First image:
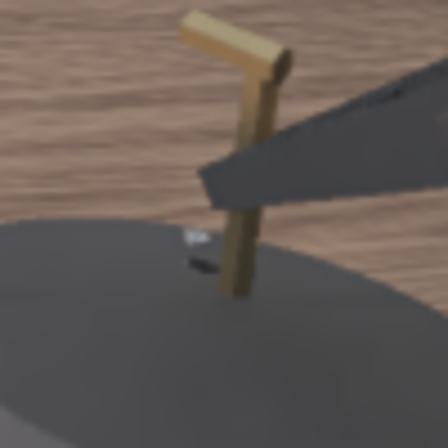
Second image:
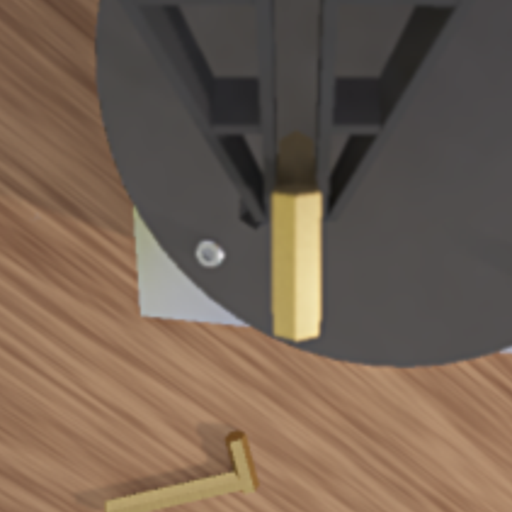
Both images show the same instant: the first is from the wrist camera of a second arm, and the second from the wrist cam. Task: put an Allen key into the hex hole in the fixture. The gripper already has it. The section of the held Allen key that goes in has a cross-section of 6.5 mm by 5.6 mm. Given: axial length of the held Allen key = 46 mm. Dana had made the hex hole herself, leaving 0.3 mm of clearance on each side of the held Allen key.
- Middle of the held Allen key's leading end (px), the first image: (234, 290)
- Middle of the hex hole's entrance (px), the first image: (204, 265)
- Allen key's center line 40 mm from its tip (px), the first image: (263, 74)
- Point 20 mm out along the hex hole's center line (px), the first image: (231, 159)
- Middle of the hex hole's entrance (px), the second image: (254, 210)
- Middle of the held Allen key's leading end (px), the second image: (296, 148)
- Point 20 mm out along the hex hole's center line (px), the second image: (218, 246)
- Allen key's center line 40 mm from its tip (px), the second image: (296, 210)
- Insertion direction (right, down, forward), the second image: [0.24, -0.33, 0.91]
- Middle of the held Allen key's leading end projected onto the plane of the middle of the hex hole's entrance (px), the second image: (299, 146)
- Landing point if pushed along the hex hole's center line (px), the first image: (231, 301)
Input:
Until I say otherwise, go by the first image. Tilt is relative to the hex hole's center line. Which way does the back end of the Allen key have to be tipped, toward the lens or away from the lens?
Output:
Away from the lens
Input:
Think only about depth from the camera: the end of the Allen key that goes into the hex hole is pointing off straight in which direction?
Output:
Away from the camera
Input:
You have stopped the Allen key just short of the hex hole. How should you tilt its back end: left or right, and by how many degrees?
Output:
Right, 6°
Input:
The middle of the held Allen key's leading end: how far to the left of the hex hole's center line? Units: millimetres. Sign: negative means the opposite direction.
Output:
-6.0
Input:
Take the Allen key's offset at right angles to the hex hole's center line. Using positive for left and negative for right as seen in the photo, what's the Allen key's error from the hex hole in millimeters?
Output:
-6.0 mm
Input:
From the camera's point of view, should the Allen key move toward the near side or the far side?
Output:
Toward the far side.
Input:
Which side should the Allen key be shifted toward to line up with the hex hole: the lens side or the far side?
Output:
the far side
